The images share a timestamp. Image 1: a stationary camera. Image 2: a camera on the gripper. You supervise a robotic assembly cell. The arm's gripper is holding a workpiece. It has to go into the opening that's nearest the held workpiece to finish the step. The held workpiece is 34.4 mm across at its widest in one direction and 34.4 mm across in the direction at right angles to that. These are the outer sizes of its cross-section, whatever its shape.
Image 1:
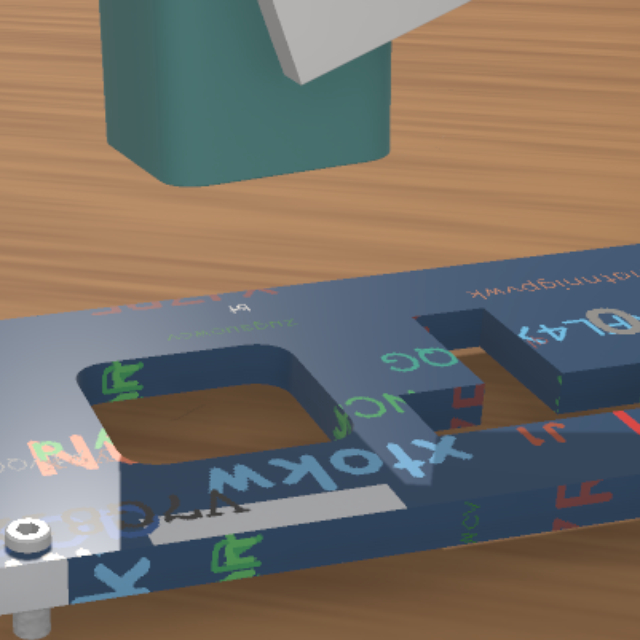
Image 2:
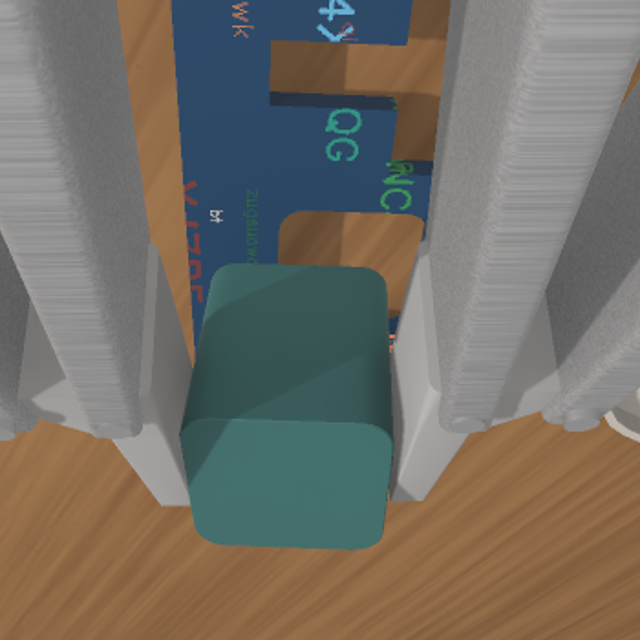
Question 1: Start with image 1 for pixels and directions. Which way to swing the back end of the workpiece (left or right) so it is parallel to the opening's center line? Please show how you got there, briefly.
Leading end at x=243, y=147
20 mm back along its center line: x=240, y=9
If it were straight, that would be at x=247, y=10
The difference has a component of 6.8 px left
At about 7.08 px/mm, that's 6.8 / 7.08 = 1.0 mm
Its back end leans asin(1.0 / 20) = 3° that way, so its leading end points right
Answer: Right
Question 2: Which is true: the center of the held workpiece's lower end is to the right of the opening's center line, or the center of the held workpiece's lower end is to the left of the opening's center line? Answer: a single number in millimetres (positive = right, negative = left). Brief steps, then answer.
Leading end at x=243, y=147, opening at x=210, y=400
Gap along the axis ≈ 34.1 mm
Pushed straight in, it lands at x=238, y=357
Its miss has a component of 26.8 px right
Scale that way ≈ 6.55 px/mm
Offset = 26.8 / 6.55 = 4.1 mm
Answer: 4.1
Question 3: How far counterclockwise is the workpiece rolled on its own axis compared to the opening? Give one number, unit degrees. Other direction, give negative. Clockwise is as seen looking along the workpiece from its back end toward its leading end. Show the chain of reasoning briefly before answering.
Across its leading end, its midline runs from x=133, y=163 to x=351, y=131
Matched to the opening, that would run from x=131, y=161 to x=353, y=132
So it's rolled about 3° counterclockwise
Answer: 3
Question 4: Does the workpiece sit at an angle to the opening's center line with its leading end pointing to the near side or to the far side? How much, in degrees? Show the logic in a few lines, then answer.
If it were straight, the workpiece would be seen about 73° from end-on
It's seen about 76° from end-on
Its back end leans 76 - 73 = 3° to the far side, so its leading end points to the near side
Answer: Near side, 3 degrees
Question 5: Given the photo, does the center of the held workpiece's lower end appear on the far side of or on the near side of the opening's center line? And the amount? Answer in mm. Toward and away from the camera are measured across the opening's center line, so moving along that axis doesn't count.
Far side, 15.5 mm
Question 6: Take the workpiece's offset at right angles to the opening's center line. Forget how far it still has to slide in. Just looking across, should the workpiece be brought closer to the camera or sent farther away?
closer
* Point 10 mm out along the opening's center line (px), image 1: x=211, y=339
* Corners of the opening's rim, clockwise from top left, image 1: x=67, y=367, x=281, y=340, x=367, y=436, x=127, y=469
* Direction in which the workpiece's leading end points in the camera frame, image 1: [0.07, 0.90, 0.42]
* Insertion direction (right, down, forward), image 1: [0.03, 0.88, 0.48]
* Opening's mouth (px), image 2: x=349, y=277
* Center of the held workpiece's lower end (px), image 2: x=299, y=334
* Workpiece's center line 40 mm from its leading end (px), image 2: x=287, y=484
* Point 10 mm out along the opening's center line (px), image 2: x=352, y=301
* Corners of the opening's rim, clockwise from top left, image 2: x=279, y=209, x=432, y=215, x=409, y=335, x=276, y=332
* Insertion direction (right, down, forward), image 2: [-0.03, -0.73, 0.69]
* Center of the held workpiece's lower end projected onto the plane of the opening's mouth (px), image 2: x=296, y=243
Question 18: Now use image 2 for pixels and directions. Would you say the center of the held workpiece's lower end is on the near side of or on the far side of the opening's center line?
Near side
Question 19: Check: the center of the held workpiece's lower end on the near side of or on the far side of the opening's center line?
Near side
